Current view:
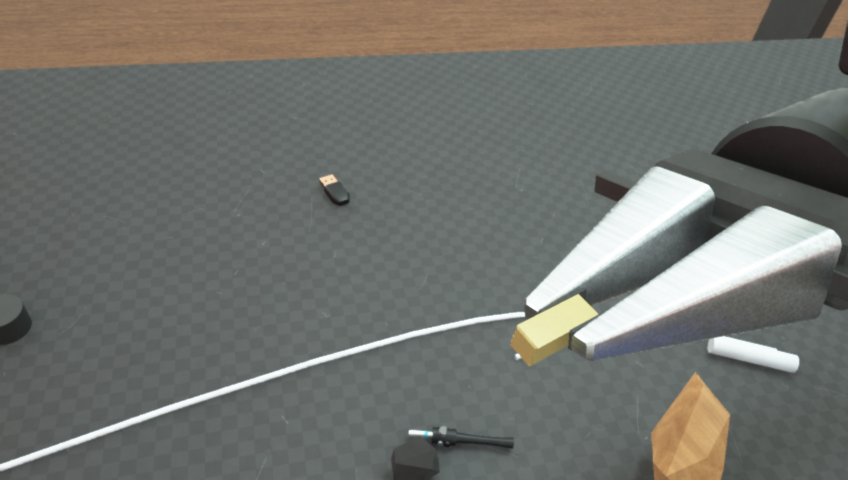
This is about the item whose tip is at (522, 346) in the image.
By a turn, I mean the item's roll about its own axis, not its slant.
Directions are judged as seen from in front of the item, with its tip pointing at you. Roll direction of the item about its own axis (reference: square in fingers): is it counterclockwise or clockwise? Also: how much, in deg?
Clockwise, 19°
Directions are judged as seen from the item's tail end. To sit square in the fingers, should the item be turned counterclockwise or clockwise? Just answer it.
Clockwise
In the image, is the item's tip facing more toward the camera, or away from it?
Toward
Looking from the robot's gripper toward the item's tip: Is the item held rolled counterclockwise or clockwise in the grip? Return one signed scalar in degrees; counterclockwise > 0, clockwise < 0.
19
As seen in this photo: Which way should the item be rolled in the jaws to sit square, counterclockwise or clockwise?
Counterclockwise
